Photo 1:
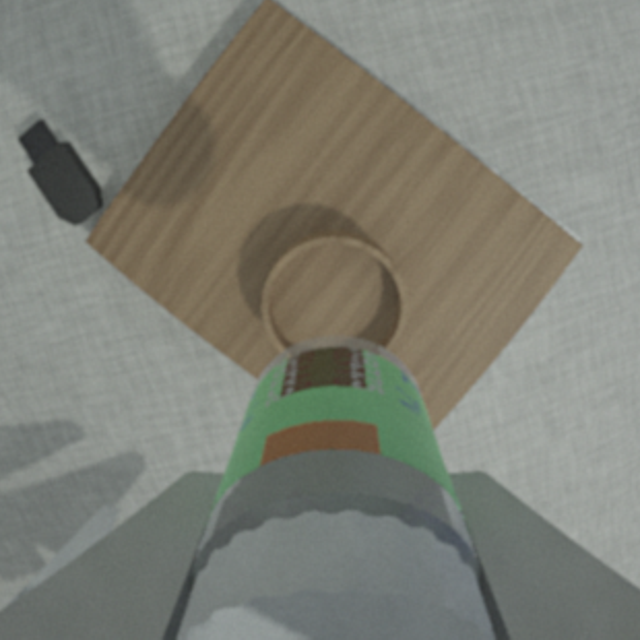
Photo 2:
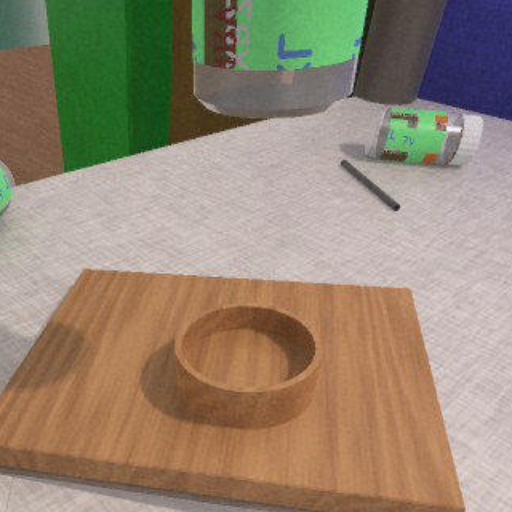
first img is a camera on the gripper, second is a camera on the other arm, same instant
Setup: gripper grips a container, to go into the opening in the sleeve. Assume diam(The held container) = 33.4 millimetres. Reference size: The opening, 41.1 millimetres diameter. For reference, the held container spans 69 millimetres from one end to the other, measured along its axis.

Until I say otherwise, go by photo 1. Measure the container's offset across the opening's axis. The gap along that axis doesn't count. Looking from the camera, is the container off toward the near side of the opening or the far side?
Far side

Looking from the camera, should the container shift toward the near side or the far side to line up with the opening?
Near side

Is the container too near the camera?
No
